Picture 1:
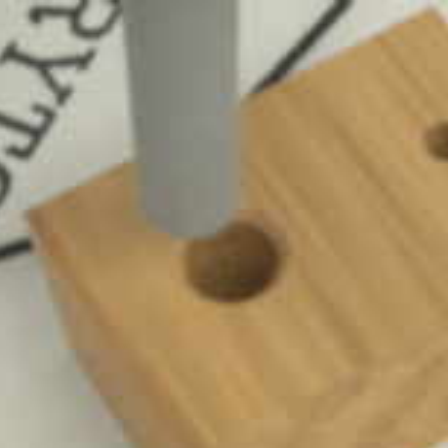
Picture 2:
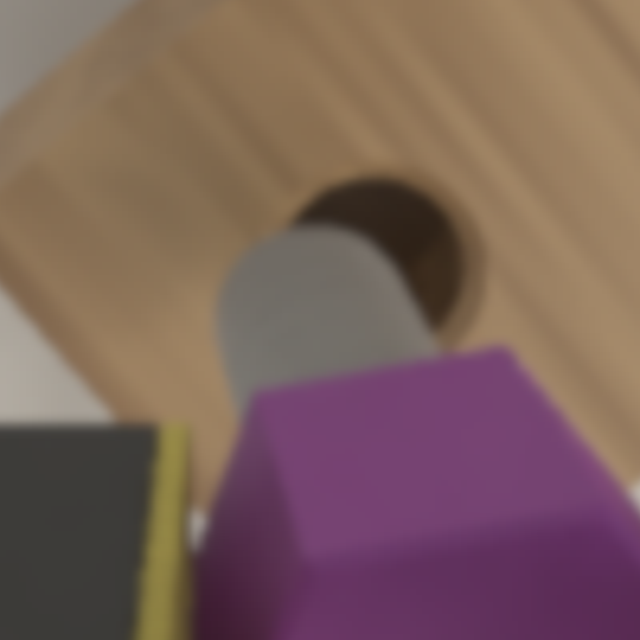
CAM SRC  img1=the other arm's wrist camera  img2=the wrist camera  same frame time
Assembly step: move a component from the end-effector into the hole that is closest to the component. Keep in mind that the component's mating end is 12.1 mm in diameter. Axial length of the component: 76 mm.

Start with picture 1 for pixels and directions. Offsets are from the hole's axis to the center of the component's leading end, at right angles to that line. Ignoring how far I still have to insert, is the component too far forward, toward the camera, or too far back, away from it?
It's too far back.
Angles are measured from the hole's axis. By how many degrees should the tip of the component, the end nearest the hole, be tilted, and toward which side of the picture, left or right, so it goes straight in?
5° to the right
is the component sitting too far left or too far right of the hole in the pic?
too far left
